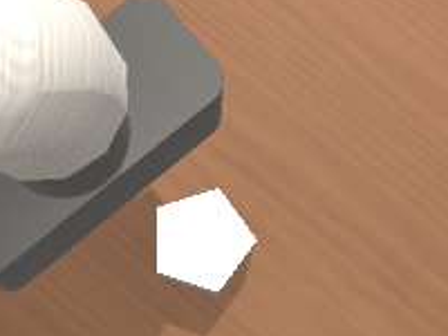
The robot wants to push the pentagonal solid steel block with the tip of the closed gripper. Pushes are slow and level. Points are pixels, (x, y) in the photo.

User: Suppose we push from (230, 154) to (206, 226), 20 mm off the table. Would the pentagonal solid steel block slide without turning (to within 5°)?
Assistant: Yes.
